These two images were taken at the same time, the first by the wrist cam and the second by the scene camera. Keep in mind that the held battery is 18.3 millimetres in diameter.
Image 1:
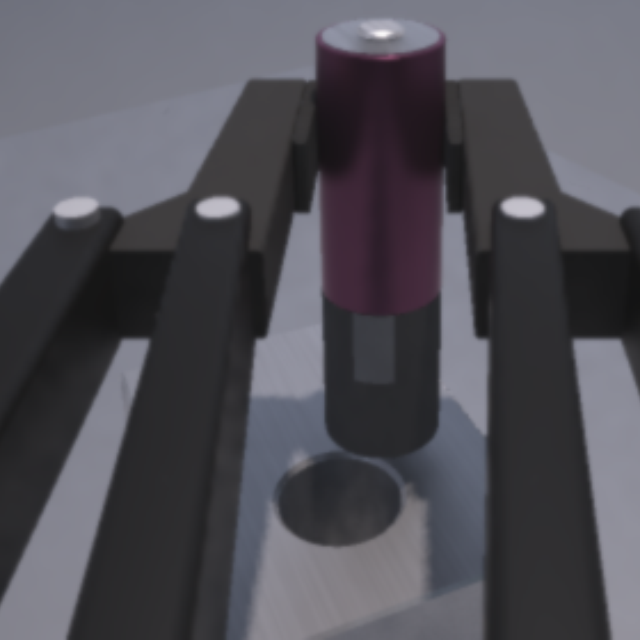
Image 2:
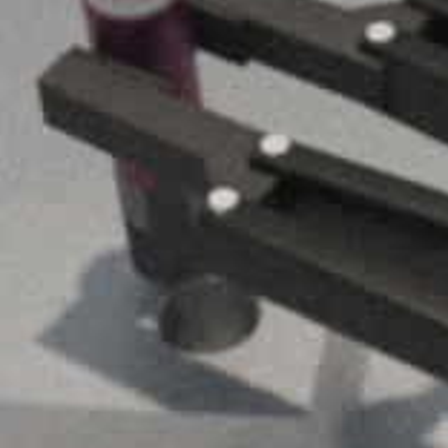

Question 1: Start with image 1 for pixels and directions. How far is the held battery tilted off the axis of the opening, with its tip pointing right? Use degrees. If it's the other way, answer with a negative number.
0

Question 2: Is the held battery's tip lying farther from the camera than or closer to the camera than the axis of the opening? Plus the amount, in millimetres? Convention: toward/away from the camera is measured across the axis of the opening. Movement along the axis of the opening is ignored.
Farther, 9.7 mm

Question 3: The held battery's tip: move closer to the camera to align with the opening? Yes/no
Yes

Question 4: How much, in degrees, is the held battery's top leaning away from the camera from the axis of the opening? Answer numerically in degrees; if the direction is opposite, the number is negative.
1
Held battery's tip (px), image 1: [382, 422]
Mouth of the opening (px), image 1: [339, 496]
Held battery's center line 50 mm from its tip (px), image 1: [381, 134]
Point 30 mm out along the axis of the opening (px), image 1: [335, 329]
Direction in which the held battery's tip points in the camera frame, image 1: [-0.01, 0.94, 0.35]
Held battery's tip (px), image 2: [179, 252]
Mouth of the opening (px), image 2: [208, 314]
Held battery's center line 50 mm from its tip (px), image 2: [143, 50]
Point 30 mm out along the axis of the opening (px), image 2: [188, 198]
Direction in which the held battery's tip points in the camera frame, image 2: [0.03, 0.69, 0.72]
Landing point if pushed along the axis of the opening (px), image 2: [183, 274]
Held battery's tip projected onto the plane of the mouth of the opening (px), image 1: [382, 451]

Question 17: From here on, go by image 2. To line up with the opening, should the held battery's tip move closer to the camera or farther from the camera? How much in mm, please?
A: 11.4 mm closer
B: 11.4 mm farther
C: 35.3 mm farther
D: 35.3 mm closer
A

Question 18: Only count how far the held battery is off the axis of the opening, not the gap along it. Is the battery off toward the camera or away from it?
away

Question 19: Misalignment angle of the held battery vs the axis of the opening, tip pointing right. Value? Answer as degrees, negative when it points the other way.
0

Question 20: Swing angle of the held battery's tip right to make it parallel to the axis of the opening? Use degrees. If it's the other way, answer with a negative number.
0
